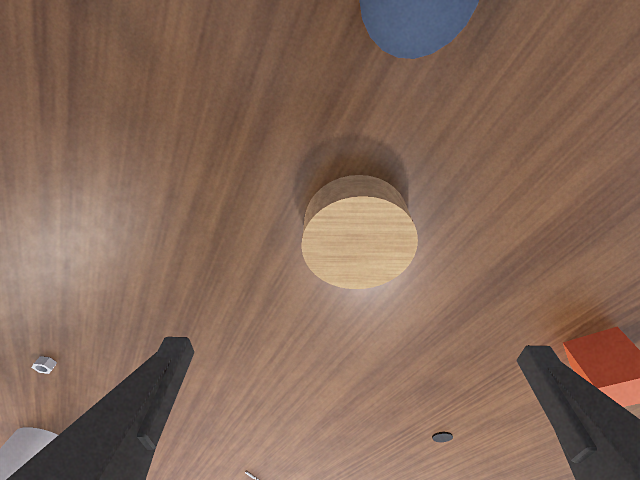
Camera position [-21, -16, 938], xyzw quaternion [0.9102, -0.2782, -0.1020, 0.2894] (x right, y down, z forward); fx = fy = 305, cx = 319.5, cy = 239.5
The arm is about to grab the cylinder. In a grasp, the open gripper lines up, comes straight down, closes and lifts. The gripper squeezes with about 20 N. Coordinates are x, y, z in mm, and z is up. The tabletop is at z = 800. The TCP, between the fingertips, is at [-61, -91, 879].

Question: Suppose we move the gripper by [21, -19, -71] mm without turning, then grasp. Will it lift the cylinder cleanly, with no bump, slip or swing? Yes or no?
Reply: Yes

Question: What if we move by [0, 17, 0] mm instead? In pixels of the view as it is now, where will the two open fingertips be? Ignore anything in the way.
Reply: [150, 315] and [504, 323]

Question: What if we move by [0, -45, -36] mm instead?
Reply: [289, 328] and [505, 333]
